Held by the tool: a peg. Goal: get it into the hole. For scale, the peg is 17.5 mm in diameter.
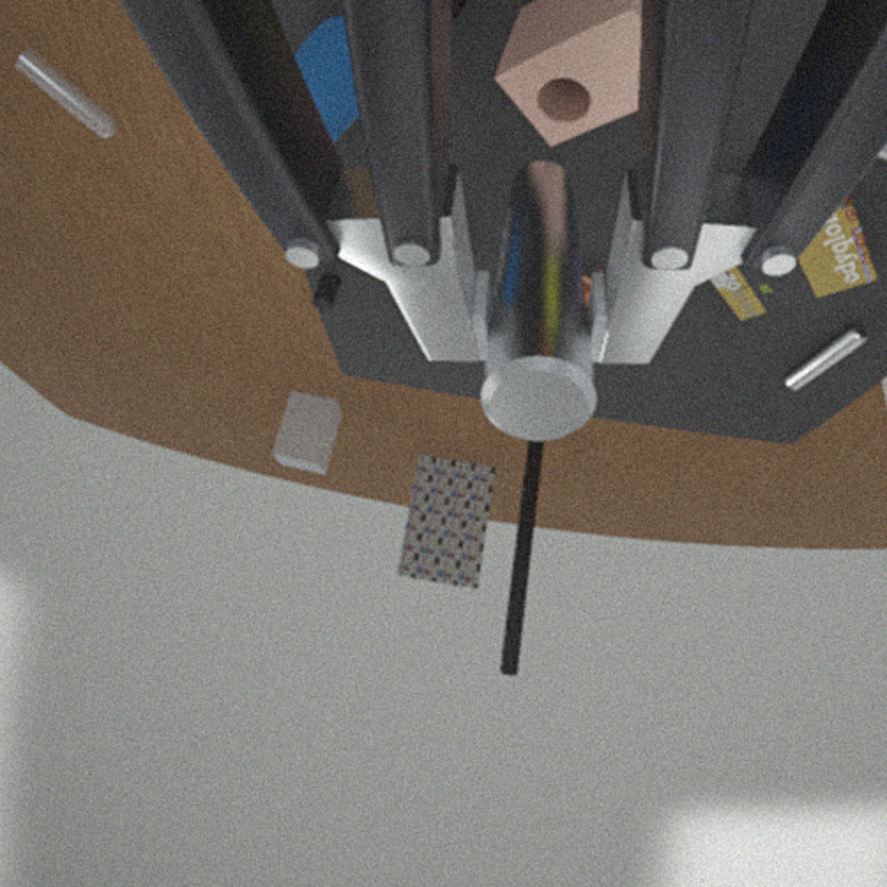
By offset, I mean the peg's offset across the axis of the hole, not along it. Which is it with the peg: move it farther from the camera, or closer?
Move it farther from the camera, 2.1 mm.
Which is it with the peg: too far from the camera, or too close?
Too close to the camera, 2.1 mm.
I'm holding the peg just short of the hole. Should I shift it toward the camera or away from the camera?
I should shift it away from the camera.
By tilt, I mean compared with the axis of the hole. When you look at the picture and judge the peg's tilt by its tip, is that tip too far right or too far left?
The tip is too far left.
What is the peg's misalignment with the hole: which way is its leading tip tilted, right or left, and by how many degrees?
Left, 3 degrees
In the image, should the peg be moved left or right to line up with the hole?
Right
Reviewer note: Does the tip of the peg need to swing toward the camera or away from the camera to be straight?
The tip needs to swing 22° toward the camera.
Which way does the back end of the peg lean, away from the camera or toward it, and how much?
Toward the camera, 22 degrees.
